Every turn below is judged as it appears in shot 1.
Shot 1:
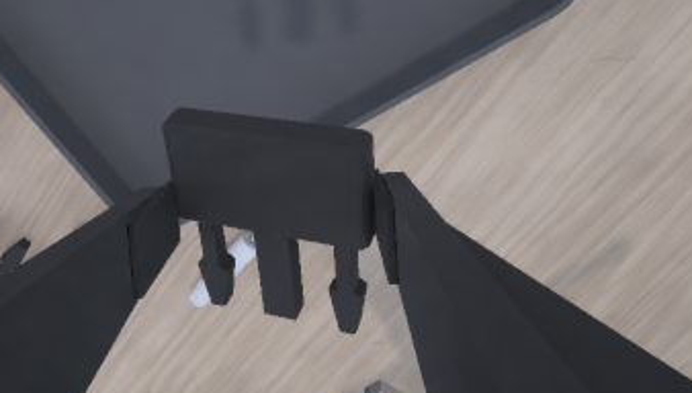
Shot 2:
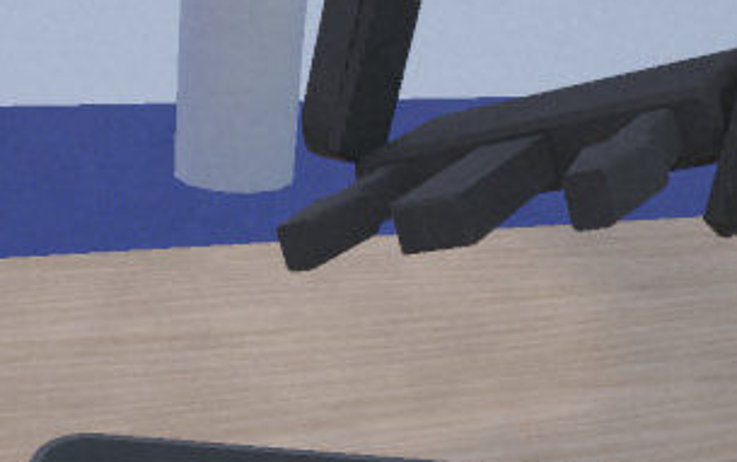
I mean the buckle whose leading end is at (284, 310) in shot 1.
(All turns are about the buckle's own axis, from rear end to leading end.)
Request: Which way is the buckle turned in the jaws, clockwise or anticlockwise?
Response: clockwise
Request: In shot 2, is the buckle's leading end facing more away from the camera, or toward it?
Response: toward
